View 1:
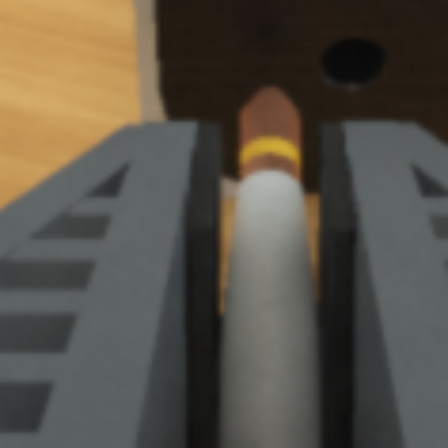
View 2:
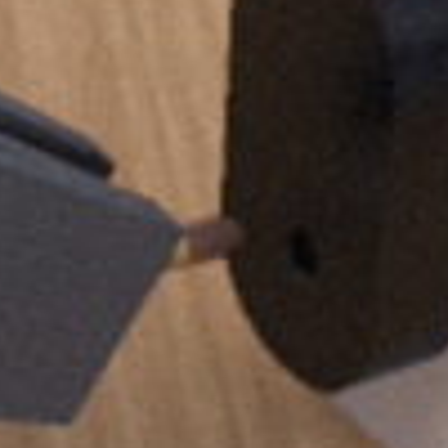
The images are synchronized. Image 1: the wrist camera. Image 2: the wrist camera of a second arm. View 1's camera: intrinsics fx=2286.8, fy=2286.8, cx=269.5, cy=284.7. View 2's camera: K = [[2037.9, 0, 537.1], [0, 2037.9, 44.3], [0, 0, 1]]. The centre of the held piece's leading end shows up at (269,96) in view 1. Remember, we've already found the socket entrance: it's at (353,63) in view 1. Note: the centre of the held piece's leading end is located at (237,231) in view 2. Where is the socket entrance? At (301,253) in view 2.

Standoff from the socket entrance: 2.8 mm
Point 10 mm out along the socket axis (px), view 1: (364,173)
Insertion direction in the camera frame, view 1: [-0.05, -0.75, 0.66]
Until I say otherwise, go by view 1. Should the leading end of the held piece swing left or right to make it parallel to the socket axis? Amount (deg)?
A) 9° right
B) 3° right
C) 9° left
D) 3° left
D
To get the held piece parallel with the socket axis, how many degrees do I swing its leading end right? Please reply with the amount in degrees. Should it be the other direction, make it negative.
-3
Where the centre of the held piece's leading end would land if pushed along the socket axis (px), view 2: (265,223)
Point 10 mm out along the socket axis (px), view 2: (197,285)
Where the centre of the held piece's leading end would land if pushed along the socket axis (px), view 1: (267,67)
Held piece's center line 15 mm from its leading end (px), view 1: (269,270)
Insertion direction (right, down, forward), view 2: [0.77, -0.19, 0.61]
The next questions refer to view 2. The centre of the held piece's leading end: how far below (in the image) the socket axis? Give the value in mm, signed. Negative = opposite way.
-3.3
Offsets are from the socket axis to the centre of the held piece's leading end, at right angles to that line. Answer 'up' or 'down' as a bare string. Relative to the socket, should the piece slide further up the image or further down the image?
down
